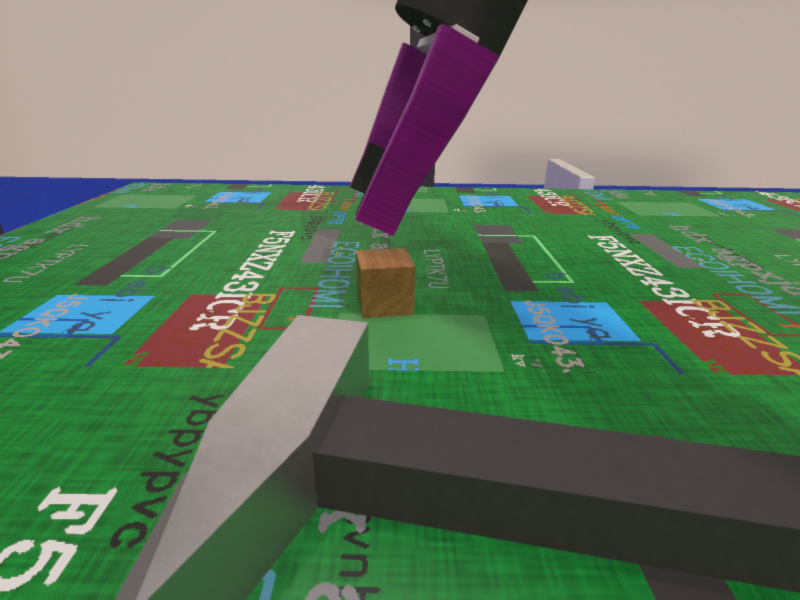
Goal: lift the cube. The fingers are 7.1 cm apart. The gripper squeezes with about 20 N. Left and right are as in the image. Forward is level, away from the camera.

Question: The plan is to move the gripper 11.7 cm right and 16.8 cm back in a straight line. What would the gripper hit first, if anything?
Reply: Nothing
